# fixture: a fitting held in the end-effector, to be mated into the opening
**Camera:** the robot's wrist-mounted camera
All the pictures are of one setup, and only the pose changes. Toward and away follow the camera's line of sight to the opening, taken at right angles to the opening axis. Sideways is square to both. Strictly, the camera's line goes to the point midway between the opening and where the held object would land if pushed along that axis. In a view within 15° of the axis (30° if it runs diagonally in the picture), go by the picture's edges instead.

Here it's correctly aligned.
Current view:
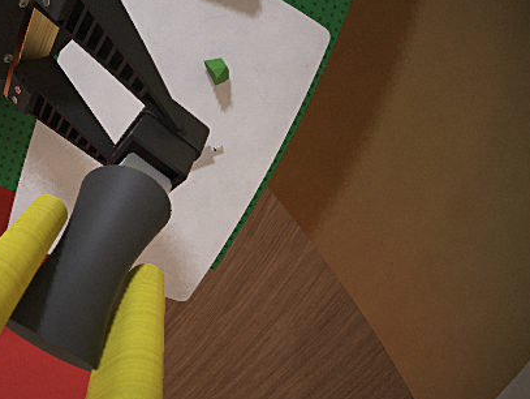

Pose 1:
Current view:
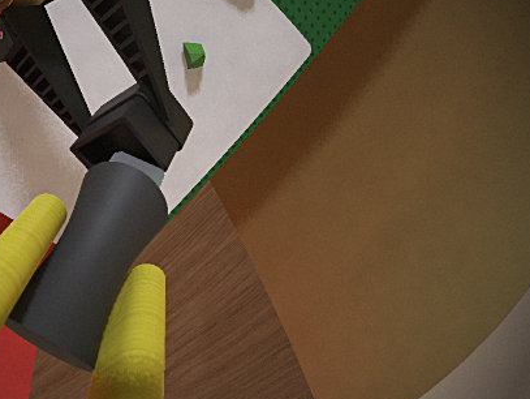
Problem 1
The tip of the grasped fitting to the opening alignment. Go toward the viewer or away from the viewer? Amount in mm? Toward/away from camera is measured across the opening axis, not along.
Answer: Toward, 4.4 mm

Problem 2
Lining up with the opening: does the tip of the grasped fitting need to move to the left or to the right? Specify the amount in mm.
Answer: Left, 11.3 mm

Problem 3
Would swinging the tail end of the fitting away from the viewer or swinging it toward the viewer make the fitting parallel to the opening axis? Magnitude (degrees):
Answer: 0°

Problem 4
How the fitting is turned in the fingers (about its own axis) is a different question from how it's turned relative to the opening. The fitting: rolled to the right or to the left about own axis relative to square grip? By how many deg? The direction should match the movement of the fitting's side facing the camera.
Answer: Left, 19°

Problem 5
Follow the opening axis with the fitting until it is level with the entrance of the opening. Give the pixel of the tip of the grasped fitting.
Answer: (136, 180)

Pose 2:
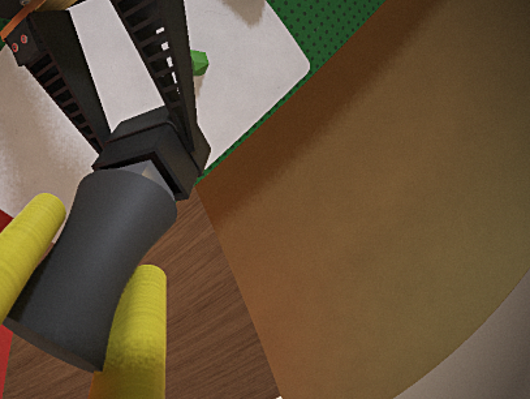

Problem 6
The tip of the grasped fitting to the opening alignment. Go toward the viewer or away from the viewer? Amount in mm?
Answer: Toward, 0.3 mm

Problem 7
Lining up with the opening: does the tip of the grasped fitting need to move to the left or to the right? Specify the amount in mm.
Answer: Right, 0.2 mm

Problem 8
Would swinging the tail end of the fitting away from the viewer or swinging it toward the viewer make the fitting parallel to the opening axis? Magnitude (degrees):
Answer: Away, 1°

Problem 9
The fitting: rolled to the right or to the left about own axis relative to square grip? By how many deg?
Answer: Right, 24°

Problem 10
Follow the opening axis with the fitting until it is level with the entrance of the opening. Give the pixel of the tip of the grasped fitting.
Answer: (137, 181)

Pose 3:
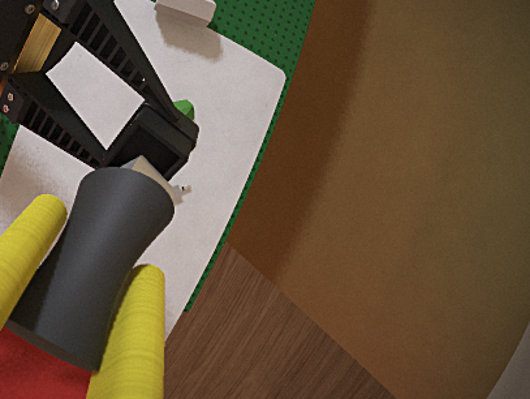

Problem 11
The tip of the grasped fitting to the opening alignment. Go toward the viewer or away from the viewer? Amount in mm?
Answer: Toward, 1.7 mm

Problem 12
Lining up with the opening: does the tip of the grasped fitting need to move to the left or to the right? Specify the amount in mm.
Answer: Left, 1.7 mm

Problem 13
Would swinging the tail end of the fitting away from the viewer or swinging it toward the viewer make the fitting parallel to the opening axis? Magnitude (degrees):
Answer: Toward, 15°

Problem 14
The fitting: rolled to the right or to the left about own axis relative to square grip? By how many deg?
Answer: Right, 13°

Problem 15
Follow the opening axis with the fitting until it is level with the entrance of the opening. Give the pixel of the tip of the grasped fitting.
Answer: (140, 172)

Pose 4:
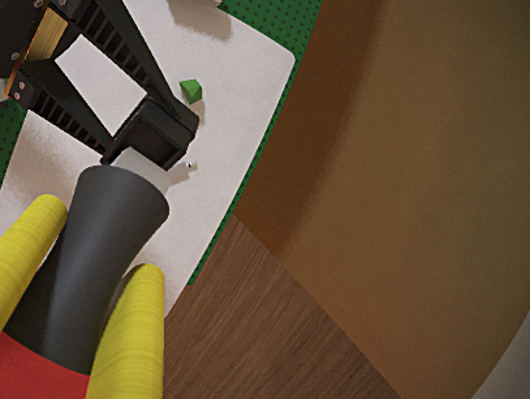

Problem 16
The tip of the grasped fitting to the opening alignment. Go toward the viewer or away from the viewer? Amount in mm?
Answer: Away, 7.6 mm

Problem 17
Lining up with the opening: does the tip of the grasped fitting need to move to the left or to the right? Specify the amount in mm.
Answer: Left, 1.3 mm

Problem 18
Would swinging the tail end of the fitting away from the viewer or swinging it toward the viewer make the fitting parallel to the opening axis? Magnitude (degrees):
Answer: Toward, 19°

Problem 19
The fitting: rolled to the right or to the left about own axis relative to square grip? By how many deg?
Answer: Right, 1°

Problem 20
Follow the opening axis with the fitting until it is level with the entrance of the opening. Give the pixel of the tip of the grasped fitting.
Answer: (149, 145)

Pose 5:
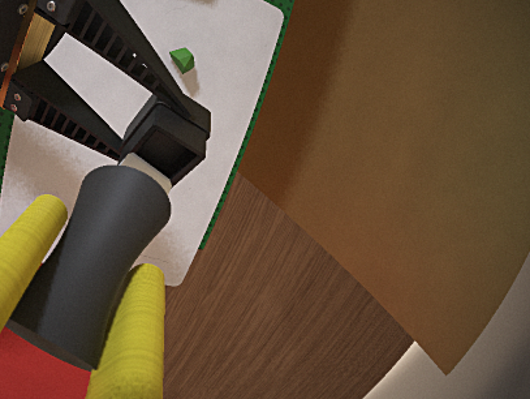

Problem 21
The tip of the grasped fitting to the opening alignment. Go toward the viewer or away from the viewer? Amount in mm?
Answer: Away, 2.3 mm

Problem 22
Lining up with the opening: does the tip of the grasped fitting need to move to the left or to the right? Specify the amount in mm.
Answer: Right, 6.8 mm

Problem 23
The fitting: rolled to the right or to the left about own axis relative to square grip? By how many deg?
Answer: Left, 1°

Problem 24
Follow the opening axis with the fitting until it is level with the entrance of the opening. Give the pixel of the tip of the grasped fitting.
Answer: (143, 156)

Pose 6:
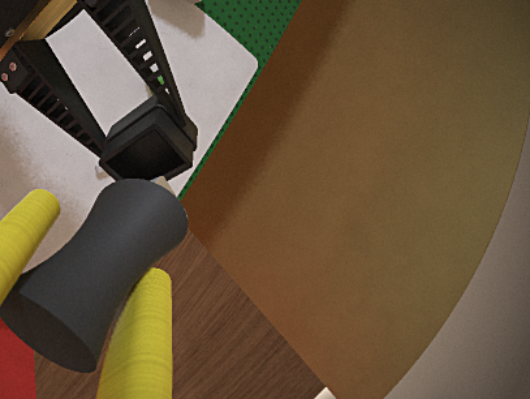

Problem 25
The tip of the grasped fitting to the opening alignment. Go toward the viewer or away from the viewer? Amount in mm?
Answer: Toward, 5.9 mm

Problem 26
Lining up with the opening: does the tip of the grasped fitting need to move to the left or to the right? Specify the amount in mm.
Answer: Left, 6.8 mm

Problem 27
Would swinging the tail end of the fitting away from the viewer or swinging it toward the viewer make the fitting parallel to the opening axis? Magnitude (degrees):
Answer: Away, 4°

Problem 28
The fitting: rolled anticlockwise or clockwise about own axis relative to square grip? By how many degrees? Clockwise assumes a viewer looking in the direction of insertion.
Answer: Clockwise, 16°

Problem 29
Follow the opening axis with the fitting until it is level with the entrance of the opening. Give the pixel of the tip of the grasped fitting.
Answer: (157, 178)

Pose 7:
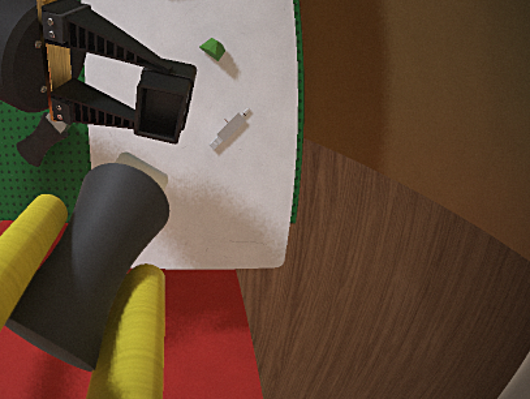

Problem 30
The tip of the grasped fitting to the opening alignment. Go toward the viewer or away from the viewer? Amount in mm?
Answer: Away, 8.5 mm

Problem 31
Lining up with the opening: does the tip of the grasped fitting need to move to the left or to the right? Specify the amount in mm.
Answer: Left, 0.7 mm

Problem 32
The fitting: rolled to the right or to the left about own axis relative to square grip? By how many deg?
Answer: Left, 10°

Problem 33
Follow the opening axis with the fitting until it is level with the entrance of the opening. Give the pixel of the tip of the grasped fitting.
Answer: (164, 103)
